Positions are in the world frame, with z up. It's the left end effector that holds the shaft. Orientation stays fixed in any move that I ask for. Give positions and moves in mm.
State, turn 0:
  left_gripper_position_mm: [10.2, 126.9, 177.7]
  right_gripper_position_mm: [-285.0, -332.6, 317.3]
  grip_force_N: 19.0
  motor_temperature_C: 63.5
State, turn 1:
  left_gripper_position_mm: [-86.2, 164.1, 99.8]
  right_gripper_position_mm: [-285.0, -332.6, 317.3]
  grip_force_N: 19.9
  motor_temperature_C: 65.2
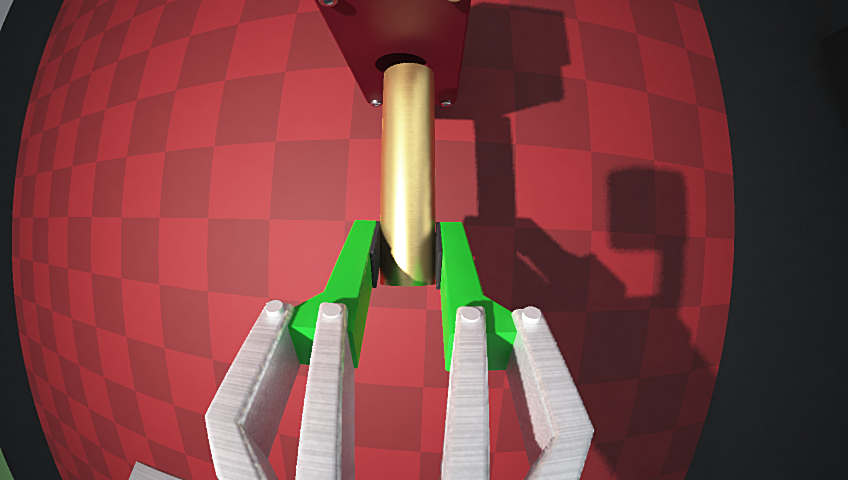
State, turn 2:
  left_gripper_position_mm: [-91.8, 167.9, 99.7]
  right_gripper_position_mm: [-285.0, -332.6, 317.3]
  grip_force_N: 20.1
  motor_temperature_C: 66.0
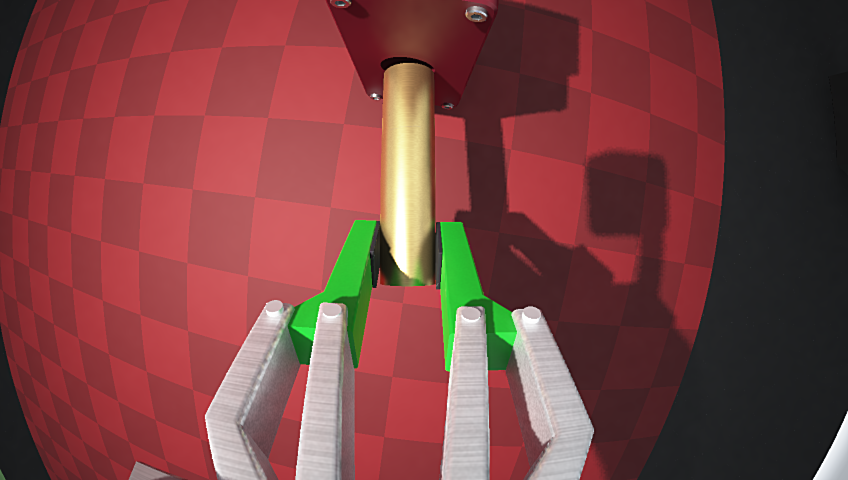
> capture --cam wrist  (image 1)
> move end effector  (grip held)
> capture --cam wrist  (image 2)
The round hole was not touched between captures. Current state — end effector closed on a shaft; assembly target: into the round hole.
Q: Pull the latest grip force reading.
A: 20.1 N
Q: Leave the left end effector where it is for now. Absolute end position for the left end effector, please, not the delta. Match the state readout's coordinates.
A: [-91.8, 167.9, 99.7]
